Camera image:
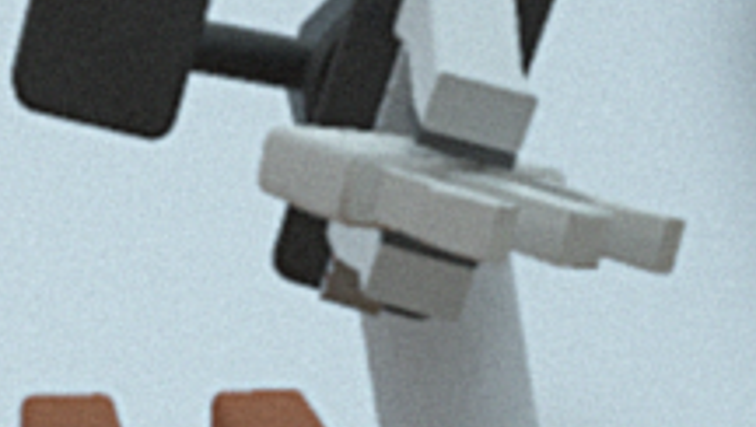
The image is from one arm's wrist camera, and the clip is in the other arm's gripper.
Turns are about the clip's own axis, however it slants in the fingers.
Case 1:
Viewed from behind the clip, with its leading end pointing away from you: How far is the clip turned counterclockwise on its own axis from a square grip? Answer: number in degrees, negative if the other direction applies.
-5
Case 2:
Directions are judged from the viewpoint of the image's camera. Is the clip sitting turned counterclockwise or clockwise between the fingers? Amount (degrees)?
Counterclockwise, 5 deg
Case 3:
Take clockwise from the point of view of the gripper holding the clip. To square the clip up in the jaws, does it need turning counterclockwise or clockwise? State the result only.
Counterclockwise
